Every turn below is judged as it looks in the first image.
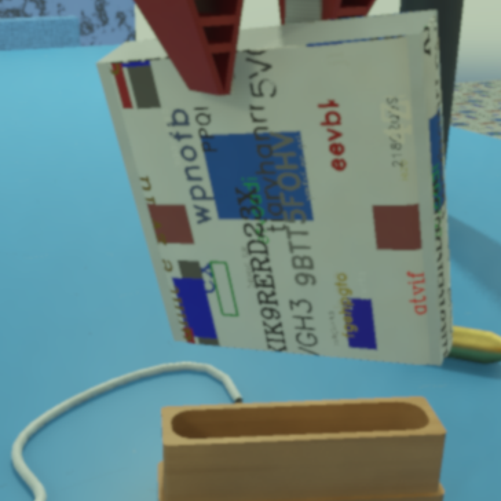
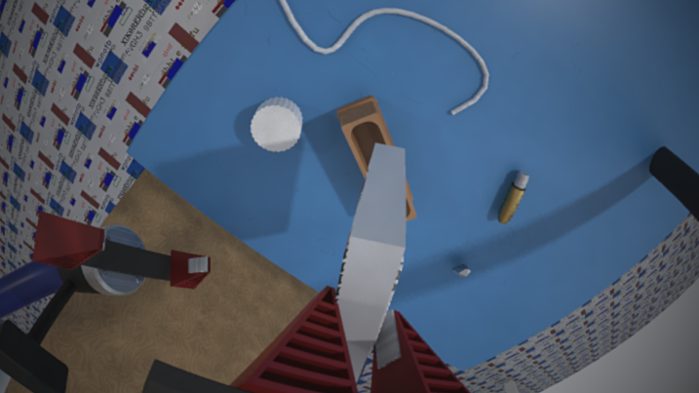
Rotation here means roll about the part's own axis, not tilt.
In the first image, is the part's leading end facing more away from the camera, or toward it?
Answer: Away
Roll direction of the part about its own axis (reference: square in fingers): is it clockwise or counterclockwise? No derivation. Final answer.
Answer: Counterclockwise
